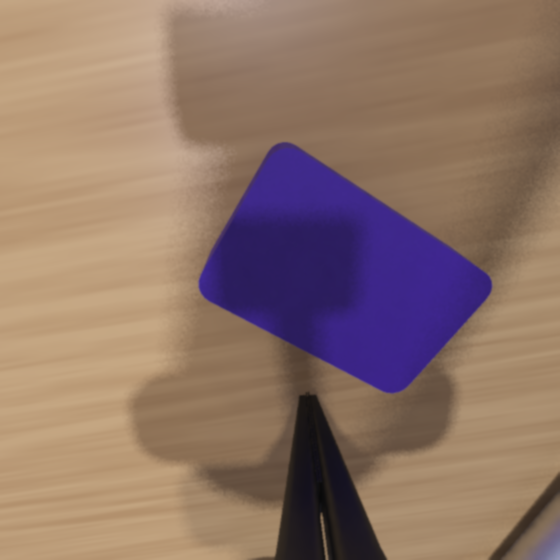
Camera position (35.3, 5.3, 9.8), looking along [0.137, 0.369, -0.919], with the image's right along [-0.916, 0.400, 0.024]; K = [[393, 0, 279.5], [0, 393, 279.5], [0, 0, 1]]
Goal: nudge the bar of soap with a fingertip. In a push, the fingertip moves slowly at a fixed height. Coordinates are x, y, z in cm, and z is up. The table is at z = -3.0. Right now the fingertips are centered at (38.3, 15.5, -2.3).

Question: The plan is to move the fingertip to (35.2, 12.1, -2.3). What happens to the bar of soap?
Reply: It slides, and turns counterclockwise by about 20° (seen from above).

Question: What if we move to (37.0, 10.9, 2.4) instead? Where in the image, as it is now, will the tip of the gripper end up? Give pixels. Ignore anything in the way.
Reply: (302, 382)

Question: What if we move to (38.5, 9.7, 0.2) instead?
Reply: (232, 318)
